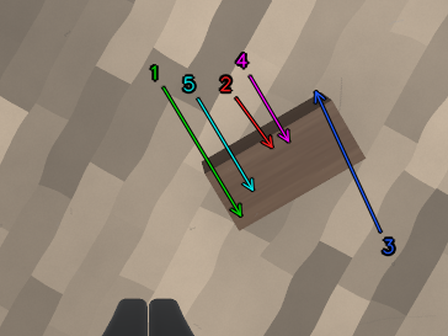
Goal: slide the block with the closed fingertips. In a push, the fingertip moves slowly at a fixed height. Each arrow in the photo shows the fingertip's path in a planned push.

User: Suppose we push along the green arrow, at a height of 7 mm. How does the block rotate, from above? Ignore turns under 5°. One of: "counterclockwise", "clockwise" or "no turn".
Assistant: counterclockwise
